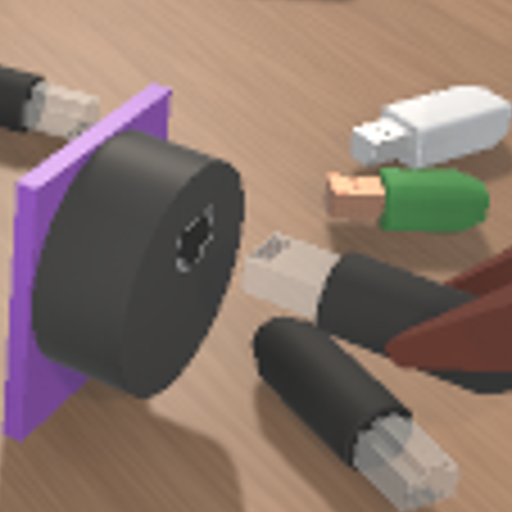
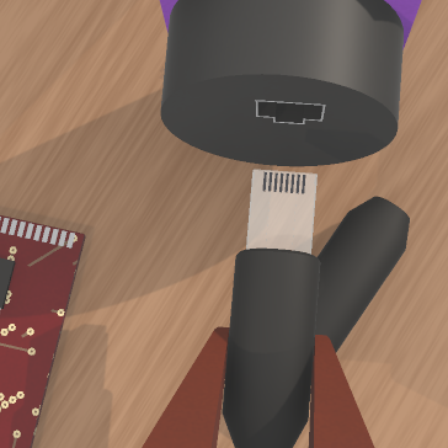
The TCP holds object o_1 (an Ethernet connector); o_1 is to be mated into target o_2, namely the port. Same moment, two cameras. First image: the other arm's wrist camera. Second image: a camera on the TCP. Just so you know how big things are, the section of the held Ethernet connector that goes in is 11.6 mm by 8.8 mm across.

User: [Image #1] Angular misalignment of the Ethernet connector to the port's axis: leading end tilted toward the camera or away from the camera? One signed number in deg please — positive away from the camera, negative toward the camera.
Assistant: 0

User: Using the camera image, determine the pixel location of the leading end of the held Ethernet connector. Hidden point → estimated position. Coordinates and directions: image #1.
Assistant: [257, 260]

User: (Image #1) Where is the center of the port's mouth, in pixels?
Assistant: [195, 237]

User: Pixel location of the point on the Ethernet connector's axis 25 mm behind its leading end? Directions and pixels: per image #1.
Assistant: [387, 310]

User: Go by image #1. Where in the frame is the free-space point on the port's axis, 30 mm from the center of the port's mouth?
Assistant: [347, 294]

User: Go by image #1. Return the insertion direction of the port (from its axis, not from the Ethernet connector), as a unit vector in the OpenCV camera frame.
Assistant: [-0.83, -0.30, 0.46]

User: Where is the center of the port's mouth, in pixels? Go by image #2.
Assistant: [289, 110]

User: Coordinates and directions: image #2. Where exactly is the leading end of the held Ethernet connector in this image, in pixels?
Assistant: [284, 176]

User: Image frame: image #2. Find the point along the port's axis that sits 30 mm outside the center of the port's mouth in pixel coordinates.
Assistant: [277, 270]

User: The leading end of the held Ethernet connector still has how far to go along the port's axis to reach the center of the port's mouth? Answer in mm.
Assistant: 13 mm

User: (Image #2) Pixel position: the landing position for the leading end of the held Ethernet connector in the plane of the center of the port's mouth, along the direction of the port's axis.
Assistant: [289, 110]

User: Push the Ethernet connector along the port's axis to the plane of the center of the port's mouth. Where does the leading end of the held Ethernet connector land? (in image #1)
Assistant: [195, 236]

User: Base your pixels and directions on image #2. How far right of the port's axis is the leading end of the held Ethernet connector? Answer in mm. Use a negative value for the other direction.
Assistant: 0
